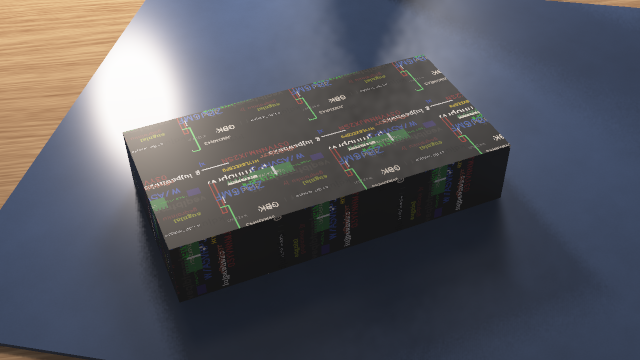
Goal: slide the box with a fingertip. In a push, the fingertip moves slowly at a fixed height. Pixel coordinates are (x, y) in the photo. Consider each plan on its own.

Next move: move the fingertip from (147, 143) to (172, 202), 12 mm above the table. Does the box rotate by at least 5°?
Yes.

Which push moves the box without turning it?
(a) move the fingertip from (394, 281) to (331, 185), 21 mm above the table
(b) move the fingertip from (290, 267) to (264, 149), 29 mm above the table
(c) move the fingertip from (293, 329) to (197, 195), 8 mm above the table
(a)

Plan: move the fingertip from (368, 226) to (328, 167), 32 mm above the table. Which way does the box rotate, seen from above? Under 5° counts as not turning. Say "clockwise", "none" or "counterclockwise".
none
